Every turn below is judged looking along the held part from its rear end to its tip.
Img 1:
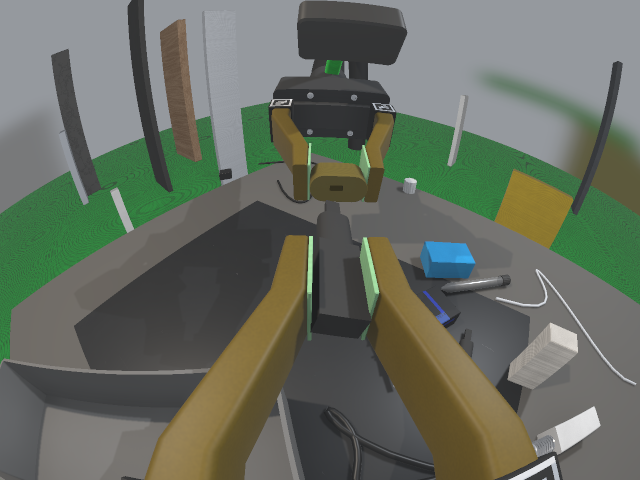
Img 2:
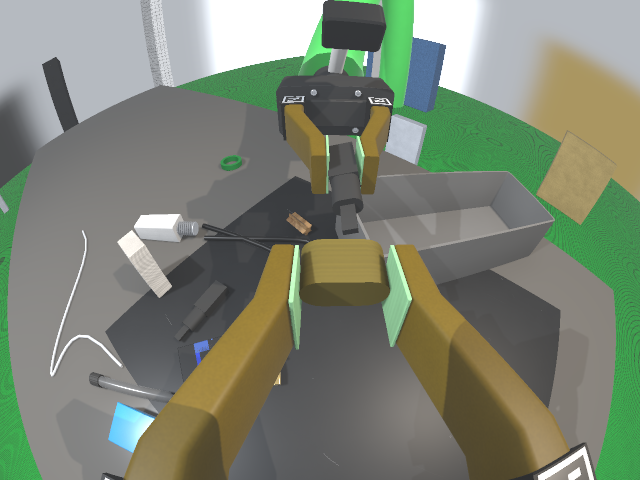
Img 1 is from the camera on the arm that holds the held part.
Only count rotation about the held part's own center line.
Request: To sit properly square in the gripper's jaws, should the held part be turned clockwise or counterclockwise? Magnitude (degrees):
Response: 14° counterclockwise
